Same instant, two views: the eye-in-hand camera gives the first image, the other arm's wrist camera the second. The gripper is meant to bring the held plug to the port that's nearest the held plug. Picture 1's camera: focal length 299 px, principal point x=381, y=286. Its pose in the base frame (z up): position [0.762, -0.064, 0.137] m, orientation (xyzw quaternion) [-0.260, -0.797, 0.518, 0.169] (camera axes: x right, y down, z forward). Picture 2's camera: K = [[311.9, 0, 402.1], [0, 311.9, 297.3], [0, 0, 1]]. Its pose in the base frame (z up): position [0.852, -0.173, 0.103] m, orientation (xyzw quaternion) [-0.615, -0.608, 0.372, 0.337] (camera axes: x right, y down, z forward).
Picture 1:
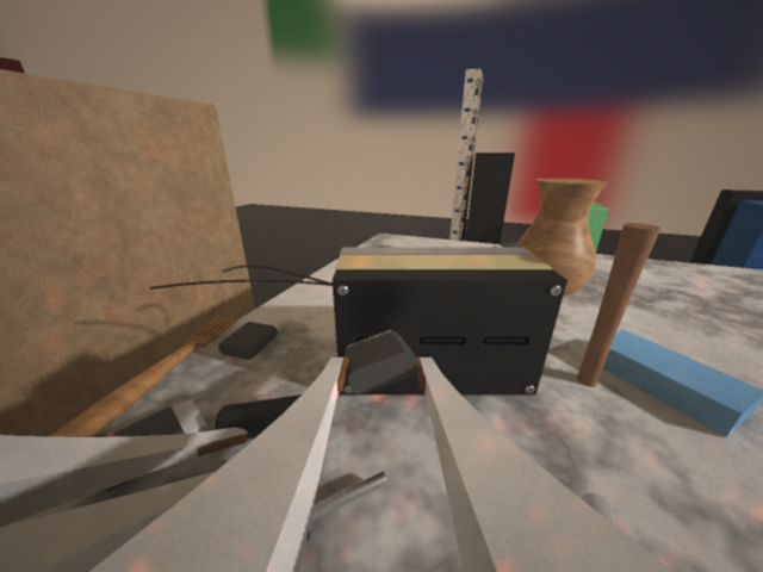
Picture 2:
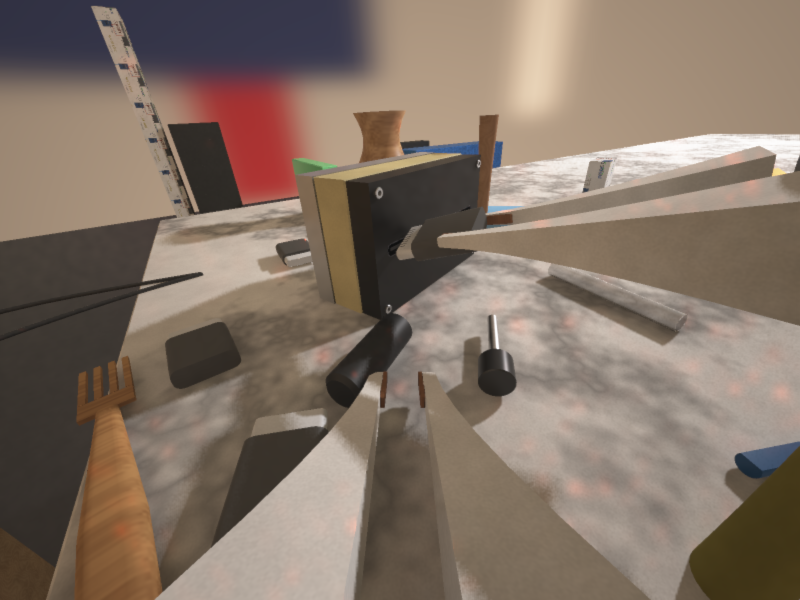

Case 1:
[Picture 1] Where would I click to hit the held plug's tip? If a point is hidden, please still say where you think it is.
x=370, y=342
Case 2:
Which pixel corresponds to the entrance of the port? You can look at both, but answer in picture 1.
x=379, y=341
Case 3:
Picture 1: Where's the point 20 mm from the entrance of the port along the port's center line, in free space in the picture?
x=378, y=364
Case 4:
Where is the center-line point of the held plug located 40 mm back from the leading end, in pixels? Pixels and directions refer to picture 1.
x=383, y=371
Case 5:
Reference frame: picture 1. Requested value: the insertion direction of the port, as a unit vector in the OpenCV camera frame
[0.00, -0.41, 0.91]
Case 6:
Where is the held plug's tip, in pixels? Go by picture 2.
x=406, y=243
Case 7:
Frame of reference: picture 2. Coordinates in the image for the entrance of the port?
x=403, y=244
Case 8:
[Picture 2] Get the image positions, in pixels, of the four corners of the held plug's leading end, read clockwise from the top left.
x=412, y=225, x=416, y=234, x=399, y=261, x=394, y=252
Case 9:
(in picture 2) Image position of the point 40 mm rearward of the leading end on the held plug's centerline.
x=476, y=229
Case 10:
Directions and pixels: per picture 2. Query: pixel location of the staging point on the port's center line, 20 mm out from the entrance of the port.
x=432, y=250
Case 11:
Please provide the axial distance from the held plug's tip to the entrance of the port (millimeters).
5.6 mm
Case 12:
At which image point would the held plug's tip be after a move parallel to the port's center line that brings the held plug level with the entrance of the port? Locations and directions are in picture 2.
x=398, y=241
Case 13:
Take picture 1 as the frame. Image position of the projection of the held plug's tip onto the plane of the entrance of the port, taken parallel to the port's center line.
x=371, y=336
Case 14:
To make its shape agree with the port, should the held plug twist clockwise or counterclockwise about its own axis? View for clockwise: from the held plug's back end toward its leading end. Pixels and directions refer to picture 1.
clockwise
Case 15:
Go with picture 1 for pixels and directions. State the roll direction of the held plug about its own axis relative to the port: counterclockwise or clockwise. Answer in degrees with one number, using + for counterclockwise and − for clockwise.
17
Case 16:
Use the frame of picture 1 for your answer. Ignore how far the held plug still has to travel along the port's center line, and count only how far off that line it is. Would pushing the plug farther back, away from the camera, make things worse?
No
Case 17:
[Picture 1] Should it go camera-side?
No.
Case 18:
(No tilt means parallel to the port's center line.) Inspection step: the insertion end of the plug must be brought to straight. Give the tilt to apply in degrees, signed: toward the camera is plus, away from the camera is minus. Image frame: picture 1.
18°
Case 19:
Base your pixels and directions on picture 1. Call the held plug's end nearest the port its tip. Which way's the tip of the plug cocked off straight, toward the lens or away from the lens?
Away
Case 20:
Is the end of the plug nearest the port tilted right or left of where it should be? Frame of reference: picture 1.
left
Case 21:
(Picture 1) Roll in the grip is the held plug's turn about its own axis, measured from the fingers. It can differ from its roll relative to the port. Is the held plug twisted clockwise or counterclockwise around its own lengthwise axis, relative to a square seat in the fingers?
counterclockwise
